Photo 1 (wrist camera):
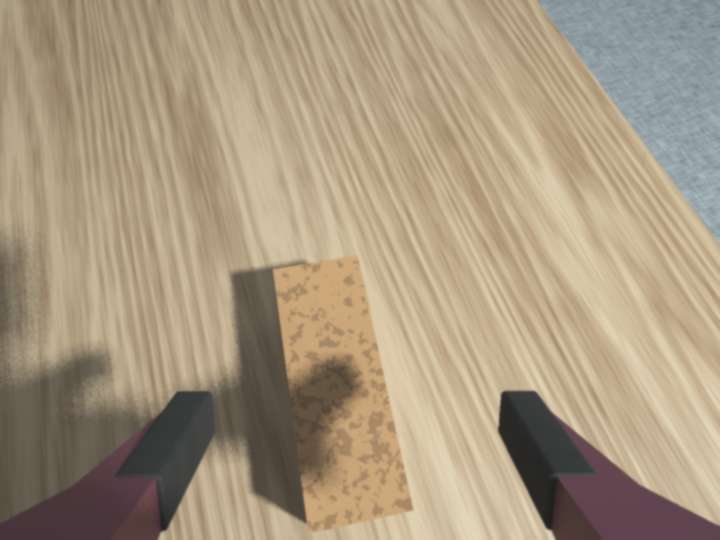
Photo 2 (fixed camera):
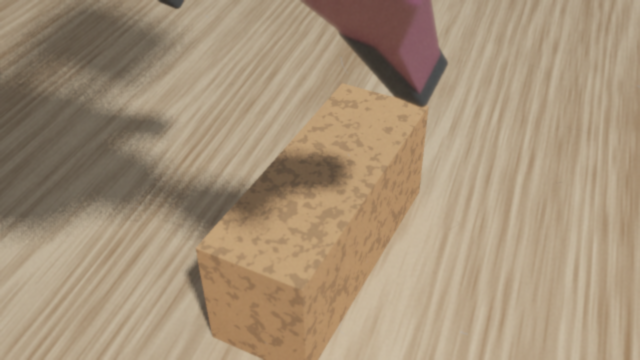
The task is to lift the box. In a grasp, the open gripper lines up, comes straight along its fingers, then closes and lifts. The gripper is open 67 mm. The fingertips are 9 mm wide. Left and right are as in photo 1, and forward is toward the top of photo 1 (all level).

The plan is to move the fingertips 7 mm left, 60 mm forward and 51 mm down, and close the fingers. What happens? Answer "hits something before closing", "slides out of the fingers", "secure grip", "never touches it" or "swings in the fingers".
never touches it

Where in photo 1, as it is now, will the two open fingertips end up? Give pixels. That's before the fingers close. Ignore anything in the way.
(251, 275) and (427, 275)
